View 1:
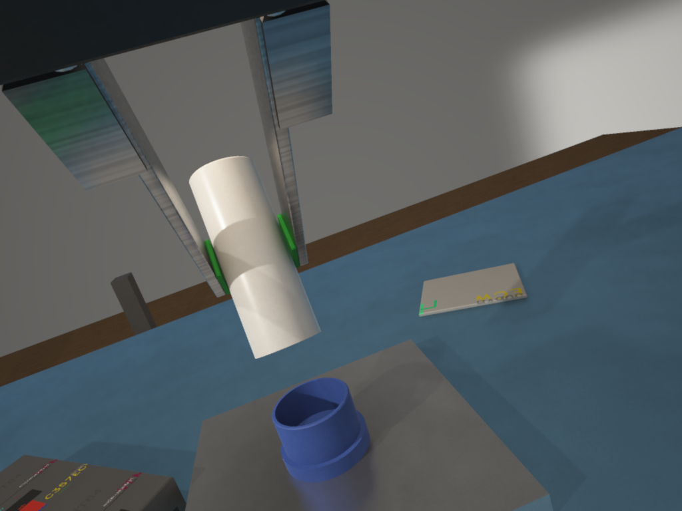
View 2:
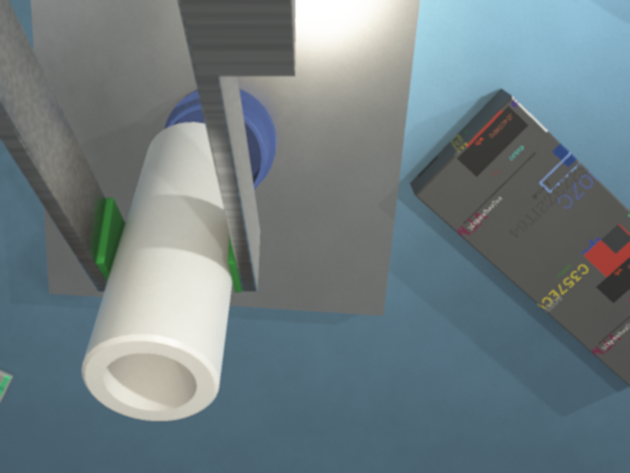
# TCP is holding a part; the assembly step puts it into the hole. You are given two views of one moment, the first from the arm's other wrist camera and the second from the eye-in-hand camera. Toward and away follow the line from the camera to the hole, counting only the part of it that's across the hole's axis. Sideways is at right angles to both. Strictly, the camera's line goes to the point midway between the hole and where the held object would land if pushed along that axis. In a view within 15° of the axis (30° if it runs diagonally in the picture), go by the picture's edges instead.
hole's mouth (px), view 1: (310, 400)
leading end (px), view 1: (288, 344)
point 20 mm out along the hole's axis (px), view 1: (293, 358)
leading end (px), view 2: (196, 164)
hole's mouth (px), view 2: (212, 157)
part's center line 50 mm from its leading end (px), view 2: (168, 299)
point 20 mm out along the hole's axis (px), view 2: (202, 174)
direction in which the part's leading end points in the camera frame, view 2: [0.00, -0.67, 0.75]
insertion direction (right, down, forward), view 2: [0.00, -0.36, 0.93]
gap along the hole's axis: 28.5 mm
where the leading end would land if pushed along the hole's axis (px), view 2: (211, 141)
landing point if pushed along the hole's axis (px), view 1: (312, 407)

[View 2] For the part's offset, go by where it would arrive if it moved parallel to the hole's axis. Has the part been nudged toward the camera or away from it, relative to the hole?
Toward it

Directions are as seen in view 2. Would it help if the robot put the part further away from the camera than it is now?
Yes

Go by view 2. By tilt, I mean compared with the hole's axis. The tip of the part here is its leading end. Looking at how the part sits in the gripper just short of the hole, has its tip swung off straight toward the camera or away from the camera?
Its tip has swung 18° toward the camera.

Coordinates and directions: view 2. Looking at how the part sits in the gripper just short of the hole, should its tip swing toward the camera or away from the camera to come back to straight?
Its tip should swing 18° away from the camera.

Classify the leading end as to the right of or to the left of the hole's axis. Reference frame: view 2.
left

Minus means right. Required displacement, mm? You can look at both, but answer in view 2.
-2.6 mm

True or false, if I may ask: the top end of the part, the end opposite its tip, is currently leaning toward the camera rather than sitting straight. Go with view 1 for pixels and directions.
False

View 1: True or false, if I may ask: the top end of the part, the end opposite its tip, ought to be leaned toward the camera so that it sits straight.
True
